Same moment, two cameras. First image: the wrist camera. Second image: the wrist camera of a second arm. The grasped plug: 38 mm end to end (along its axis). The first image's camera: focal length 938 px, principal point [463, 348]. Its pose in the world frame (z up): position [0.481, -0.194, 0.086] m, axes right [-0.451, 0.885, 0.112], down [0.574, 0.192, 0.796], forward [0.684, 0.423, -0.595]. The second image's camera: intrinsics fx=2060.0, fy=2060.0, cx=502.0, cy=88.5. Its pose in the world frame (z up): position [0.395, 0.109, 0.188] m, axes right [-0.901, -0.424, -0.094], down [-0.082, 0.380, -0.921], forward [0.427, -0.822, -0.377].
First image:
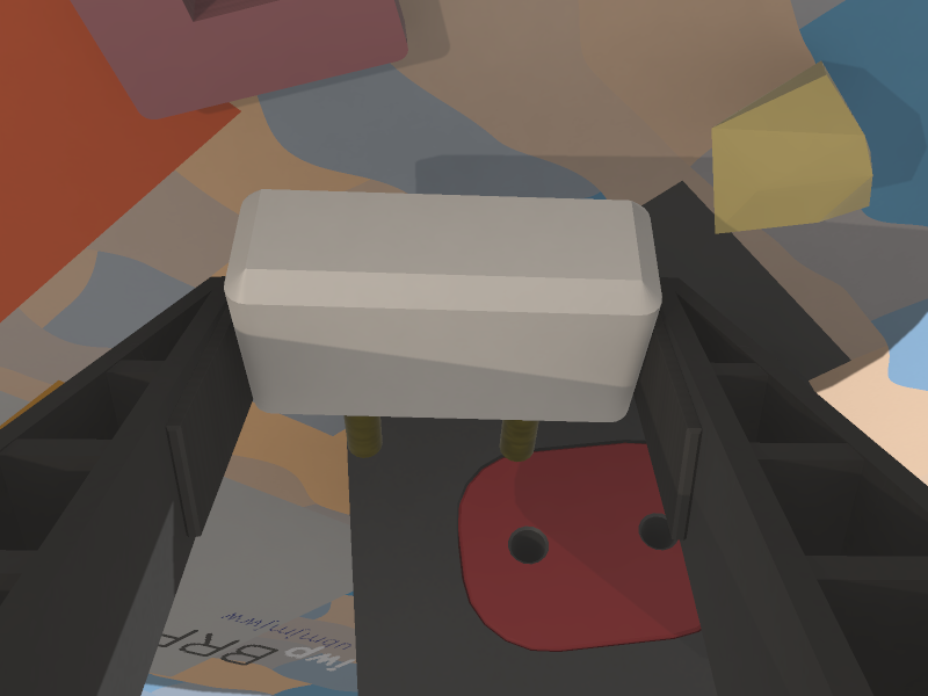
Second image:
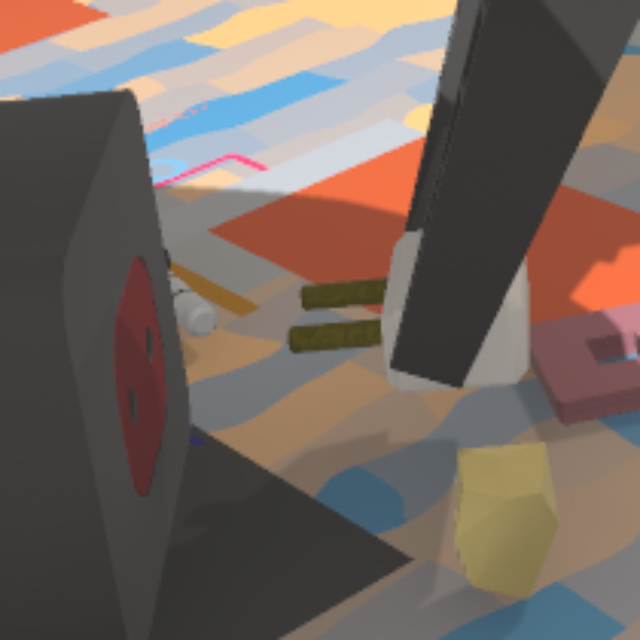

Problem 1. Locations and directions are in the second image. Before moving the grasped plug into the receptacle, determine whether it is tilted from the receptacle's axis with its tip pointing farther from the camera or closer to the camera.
Farther

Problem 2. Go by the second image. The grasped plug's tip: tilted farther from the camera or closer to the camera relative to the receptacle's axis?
Farther

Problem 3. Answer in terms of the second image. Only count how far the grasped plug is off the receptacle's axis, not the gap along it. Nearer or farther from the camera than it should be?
farther

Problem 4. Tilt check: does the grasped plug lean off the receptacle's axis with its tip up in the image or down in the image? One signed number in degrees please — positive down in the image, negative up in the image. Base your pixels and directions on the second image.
-1

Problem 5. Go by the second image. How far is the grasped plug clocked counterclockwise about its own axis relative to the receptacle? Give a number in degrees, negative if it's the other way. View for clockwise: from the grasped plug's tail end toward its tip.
-7
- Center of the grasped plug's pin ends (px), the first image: [440, 446]
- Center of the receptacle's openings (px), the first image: [593, 538]
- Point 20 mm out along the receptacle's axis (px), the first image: [611, 469]
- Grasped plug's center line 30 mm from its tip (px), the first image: [444, 292]
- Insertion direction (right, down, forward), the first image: [0.00, 0.60, 0.80]
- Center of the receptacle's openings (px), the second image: [141, 373]
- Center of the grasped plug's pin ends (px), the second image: [296, 318]
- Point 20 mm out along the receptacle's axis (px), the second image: [268, 361]
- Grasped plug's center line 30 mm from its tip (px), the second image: [475, 302]
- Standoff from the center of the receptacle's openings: 22 mm
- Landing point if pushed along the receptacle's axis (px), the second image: [162, 331]
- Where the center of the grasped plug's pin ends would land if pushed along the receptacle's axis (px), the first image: [443, 526]

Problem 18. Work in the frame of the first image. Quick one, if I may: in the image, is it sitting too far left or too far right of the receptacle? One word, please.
left

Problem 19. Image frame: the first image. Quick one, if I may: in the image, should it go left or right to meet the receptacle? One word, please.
right

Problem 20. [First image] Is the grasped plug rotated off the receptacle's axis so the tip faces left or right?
Left
